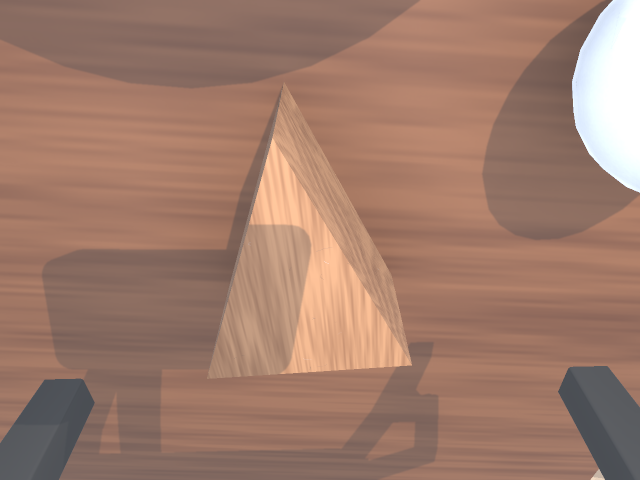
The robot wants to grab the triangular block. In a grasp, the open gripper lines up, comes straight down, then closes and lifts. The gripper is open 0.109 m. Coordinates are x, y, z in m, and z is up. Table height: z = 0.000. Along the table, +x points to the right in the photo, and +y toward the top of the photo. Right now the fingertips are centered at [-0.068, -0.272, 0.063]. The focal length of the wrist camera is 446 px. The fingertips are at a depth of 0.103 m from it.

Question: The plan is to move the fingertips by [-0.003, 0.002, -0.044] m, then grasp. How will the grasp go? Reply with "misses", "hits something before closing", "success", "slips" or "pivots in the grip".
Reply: success

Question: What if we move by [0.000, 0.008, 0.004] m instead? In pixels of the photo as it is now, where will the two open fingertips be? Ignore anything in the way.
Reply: [69, 385] and [584, 373]

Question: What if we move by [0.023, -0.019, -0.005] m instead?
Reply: [205, 421] and [619, 411]
